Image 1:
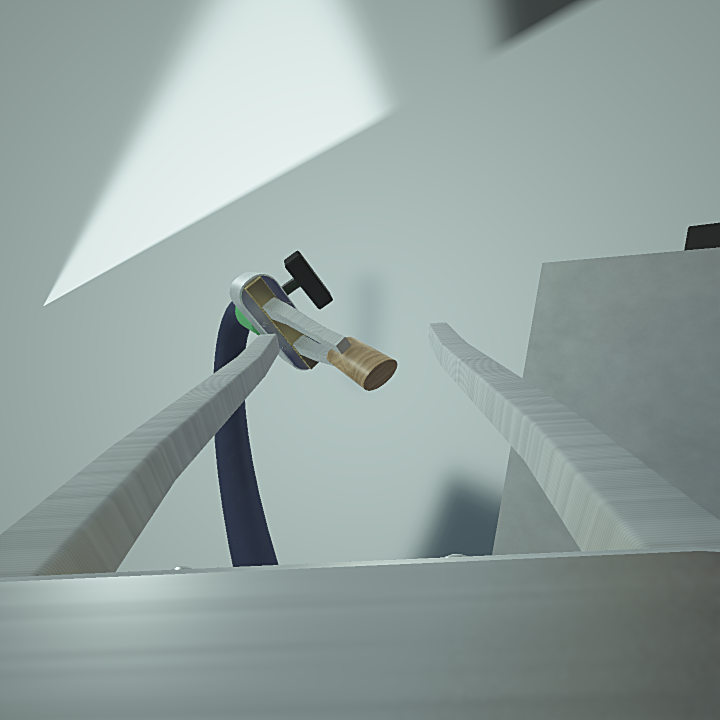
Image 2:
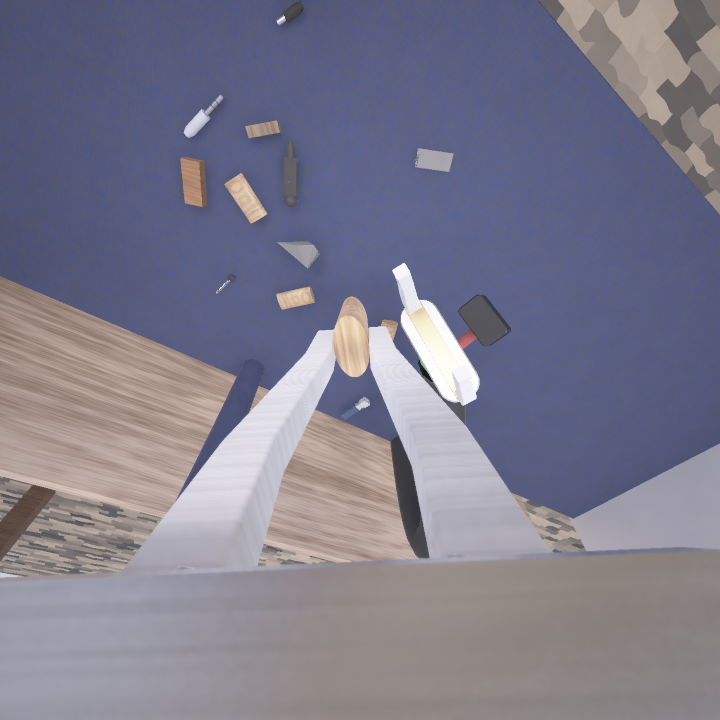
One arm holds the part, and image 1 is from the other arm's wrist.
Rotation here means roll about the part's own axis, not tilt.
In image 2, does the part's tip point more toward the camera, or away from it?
Away

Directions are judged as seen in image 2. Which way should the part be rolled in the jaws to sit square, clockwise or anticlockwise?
Clockwise

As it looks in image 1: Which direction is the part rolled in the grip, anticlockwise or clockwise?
Clockwise

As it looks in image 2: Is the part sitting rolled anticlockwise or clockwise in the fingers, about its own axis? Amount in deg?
5° anticlockwise

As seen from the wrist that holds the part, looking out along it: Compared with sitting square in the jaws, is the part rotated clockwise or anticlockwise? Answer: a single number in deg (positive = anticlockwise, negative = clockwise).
+5
